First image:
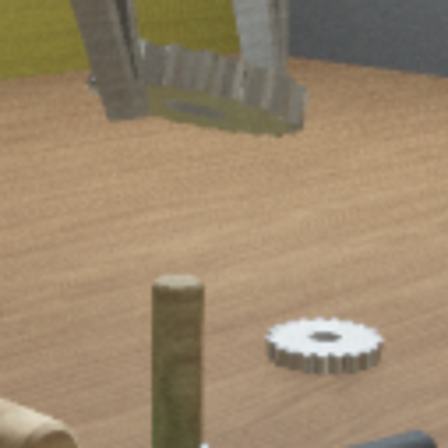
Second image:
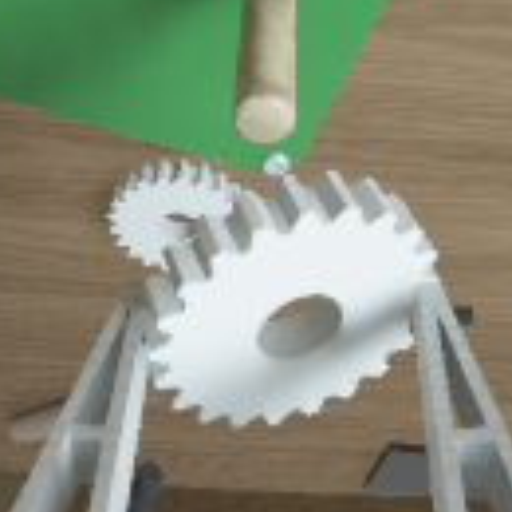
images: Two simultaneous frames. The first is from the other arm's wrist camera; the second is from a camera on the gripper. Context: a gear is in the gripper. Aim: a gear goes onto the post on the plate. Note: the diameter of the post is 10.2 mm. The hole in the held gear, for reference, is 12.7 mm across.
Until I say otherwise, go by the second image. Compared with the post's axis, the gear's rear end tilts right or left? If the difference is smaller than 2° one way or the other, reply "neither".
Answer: Right
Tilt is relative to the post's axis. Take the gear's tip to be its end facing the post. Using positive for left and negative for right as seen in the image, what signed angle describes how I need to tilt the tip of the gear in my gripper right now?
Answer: -21°
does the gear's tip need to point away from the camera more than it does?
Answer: no
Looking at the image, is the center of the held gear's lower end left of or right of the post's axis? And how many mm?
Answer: 3.5 mm right
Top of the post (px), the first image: [177, 280]
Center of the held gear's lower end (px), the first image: [193, 109]
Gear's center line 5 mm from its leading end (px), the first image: [198, 84]
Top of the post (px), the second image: [263, 123]
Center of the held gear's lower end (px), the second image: [280, 290]
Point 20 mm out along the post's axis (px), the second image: [258, 214]
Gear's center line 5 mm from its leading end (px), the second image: [293, 314]
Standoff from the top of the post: 33.6 mm
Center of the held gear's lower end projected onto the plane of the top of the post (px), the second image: [284, 128]
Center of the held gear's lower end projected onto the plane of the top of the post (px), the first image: [193, 278]
